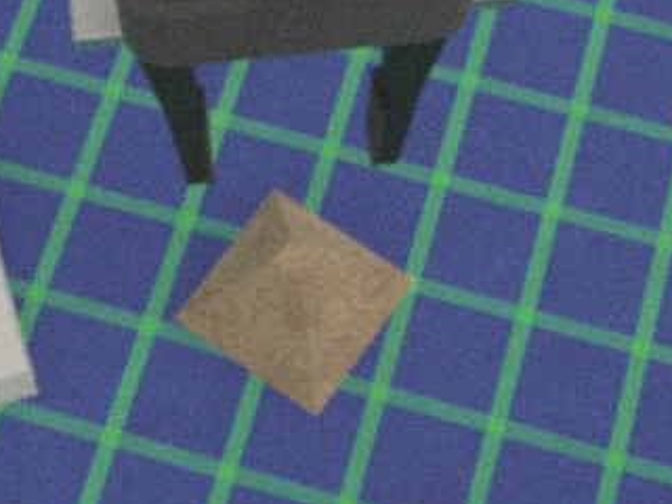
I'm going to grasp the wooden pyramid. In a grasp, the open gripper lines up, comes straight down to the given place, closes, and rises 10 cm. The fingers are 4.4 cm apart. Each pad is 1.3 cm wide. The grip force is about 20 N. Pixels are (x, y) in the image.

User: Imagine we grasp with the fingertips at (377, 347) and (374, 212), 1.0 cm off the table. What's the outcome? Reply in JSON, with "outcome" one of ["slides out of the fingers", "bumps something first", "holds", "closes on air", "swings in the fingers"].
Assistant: {"outcome": "slides out of the fingers"}
